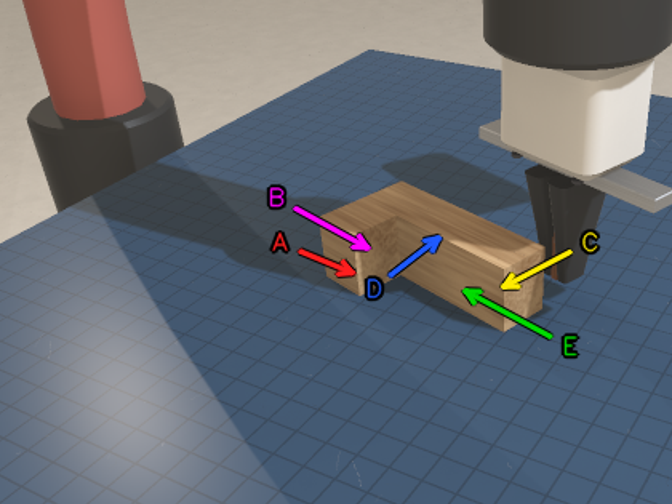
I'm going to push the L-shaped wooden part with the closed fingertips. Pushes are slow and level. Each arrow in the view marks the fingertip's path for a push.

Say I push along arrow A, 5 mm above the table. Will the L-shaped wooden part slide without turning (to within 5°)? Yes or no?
No
